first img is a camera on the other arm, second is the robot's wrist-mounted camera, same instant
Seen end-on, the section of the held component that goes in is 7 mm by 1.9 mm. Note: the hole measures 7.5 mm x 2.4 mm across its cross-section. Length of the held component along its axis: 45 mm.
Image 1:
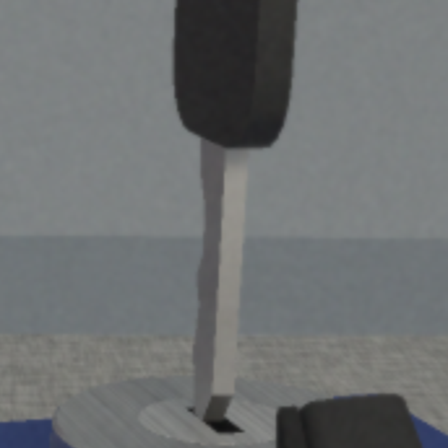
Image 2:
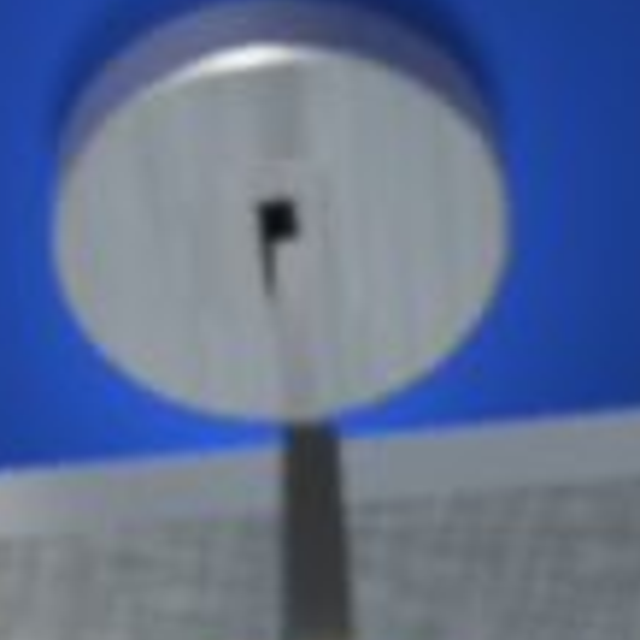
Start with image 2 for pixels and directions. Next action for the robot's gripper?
Twist the held component 5.7° counterclockwise, as seen from its back end. Then push it straight in.
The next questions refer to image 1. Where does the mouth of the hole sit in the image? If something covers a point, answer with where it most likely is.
[214, 420]
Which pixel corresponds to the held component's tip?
[208, 417]
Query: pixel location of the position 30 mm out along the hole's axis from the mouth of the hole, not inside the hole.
[236, 59]
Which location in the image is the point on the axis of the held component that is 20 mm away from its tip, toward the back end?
[221, 182]
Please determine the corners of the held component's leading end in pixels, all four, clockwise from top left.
[194, 413], [215, 413], [222, 420], [201, 421]
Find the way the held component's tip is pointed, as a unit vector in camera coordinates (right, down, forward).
[-0.02, 0.94, 0.33]
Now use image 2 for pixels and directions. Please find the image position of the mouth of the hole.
[281, 249]
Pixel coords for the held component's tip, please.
[287, 256]
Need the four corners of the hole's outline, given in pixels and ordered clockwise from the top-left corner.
[255, 200], [295, 196], [305, 295], [267, 299]
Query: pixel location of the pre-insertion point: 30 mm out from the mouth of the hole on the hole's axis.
[303, 599]
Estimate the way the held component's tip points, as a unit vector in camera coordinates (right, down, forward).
[-0.02, -0.71, 0.70]
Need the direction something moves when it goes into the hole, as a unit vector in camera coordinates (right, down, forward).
[-0.02, -0.70, 0.71]
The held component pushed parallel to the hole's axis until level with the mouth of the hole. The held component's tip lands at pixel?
[287, 254]
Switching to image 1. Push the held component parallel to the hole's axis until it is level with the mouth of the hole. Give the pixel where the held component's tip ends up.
[208, 418]
